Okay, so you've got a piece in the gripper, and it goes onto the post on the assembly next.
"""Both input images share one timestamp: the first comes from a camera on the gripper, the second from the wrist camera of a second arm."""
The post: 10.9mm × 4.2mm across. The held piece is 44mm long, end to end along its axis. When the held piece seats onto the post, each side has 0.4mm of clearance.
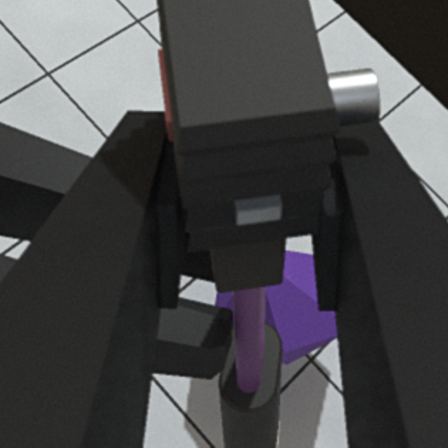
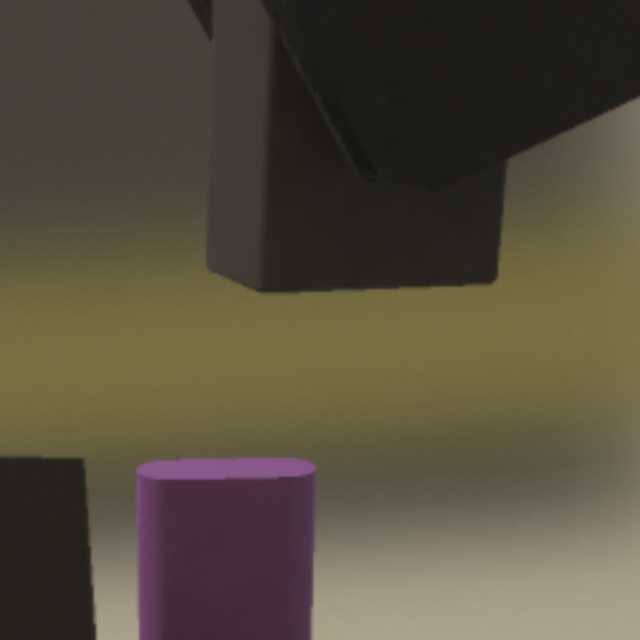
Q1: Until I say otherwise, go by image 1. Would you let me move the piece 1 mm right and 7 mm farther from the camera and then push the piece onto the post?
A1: No. Roll the piece 17° clockwise, as seen from its tail end. Then make that move, and push it straight on.
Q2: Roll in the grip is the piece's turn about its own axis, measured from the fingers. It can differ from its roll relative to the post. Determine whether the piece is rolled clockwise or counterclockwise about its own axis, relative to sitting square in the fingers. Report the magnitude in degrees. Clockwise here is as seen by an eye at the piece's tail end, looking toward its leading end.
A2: Counterclockwise, 10°
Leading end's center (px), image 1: (241, 234)
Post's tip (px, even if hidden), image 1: (248, 226)
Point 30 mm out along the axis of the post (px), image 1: (246, 106)
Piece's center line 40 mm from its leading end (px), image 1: (241, 51)
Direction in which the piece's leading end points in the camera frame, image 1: [0.00, 0.59, 0.81]
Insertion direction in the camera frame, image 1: [0.01, 0.61, 0.79]
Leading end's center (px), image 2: (350, 277)
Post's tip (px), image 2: (226, 468)
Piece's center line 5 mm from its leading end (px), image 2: (355, 189)
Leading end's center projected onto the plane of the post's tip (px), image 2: (344, 465)
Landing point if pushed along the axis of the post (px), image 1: (242, 273)
